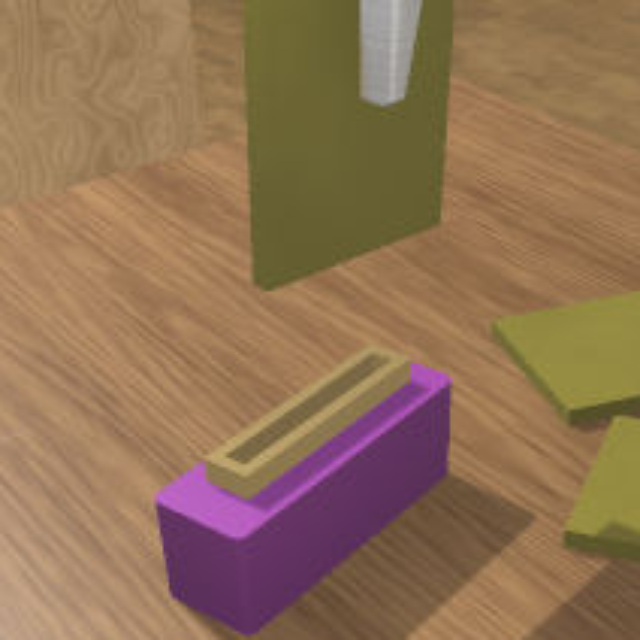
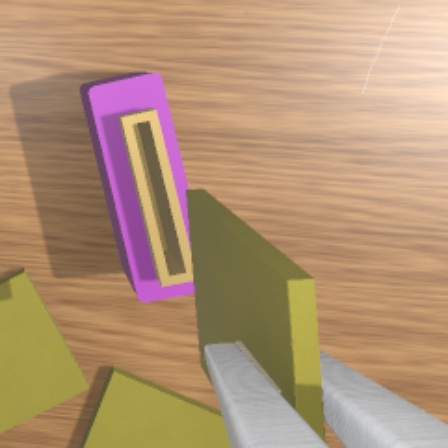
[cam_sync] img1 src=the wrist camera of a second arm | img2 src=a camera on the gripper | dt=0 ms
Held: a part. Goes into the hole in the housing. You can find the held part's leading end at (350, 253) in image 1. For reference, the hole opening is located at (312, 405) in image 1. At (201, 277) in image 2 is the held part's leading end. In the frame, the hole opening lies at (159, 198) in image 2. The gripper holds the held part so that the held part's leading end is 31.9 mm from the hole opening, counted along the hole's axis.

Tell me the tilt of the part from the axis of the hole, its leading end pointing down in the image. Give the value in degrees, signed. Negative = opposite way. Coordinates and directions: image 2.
-4
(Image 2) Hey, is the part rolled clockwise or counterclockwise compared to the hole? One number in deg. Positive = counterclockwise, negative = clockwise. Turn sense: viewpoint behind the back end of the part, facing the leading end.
-7
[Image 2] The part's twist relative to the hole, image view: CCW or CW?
CW
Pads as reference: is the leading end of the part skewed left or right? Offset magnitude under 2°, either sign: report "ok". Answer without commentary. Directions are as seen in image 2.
ok
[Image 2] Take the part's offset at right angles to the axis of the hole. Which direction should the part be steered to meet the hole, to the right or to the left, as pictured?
It should be steered to the left.
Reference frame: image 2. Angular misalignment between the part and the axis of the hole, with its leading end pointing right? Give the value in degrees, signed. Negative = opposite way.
-1
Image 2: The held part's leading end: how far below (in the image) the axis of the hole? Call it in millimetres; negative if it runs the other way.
17.2
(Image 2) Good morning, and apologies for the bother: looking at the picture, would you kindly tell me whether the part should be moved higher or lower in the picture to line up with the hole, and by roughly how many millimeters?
Higher, by 17.2 mm
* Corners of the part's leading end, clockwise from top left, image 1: (252, 285), (424, 219), (440, 225), (268, 292)
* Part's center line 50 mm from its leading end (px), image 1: (354, 18)
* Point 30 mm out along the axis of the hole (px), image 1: (306, 291)
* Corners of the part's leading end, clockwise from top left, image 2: (185, 189), (203, 188), (217, 364), (200, 365)
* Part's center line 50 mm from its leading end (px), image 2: (283, 381)
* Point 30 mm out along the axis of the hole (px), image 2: (184, 221)
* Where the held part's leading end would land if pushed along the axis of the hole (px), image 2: (171, 243)
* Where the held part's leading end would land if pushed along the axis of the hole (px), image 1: (353, 374)
